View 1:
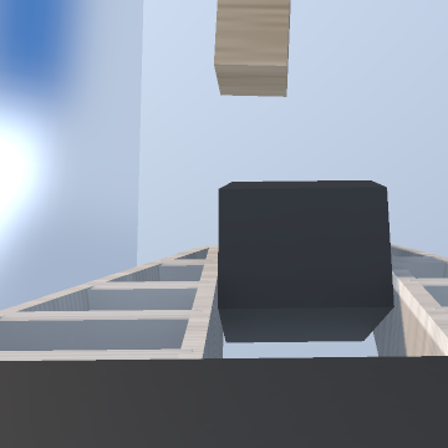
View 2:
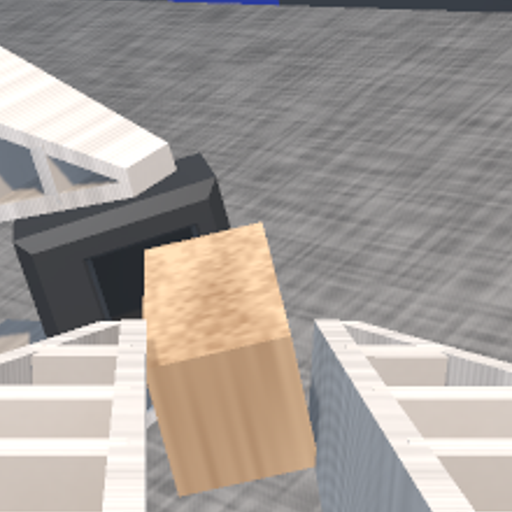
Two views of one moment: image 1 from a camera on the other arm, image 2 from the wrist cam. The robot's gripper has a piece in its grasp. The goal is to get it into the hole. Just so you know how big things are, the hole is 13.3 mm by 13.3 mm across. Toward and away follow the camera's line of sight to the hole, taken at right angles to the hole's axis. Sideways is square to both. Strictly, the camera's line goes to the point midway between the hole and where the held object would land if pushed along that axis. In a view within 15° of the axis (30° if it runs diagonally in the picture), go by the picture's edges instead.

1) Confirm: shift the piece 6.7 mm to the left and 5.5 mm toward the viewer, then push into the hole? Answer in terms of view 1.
Not yet. That move goes the wrong way. Tilt the piece's rear end 4° to the left and 6° away from the viewer, pivoting on its tip. Turn it 2° anticlockwise, as seen from its rear end. Shift the piece 6.7 mm to the right and 5.5 mm toward the viewer. Then slide it straight in.
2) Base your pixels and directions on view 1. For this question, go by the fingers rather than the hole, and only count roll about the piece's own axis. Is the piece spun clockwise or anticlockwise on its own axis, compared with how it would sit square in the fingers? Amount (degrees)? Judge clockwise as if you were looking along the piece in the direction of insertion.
14° anticlockwise
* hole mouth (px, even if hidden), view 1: x=296, y=213
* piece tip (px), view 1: x=252, y=81
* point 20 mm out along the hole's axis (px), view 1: x=293, y=94
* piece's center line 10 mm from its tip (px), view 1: x=254, y=25
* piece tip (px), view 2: x=216, y=291
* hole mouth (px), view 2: x=157, y=296
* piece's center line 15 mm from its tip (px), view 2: x=224, y=352
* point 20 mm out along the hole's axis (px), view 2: x=174, y=350
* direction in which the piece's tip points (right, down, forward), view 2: [-0.02, -0.44, 0.90]
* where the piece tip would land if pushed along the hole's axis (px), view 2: x=187, y=230
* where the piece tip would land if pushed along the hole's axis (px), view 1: x=253, y=226
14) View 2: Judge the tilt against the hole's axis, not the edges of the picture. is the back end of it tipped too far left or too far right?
left
